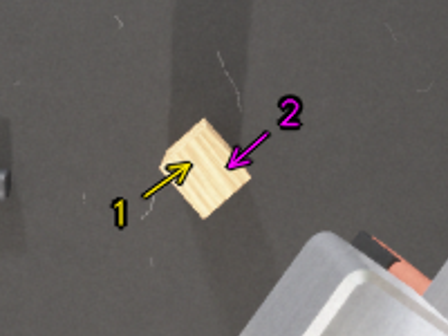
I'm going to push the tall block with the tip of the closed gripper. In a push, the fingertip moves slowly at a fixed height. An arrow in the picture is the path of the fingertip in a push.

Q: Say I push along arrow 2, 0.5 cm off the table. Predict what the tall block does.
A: It slides, and turns clockwise by about 30° (seen from above).
